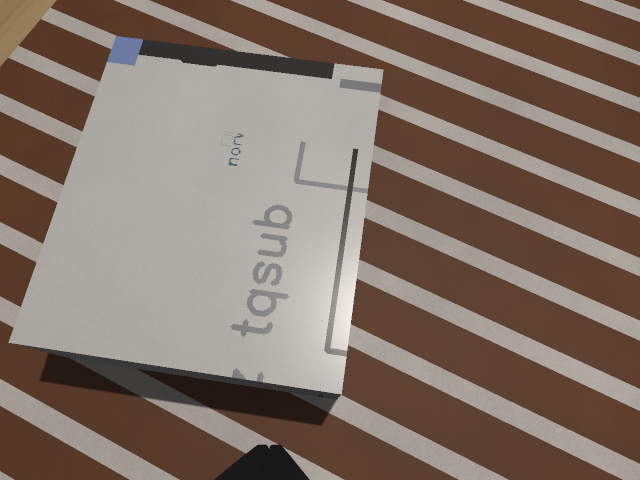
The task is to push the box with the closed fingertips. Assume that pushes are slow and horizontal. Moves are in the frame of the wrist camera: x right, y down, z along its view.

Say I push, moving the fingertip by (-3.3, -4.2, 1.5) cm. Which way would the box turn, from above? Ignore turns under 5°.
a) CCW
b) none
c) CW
c
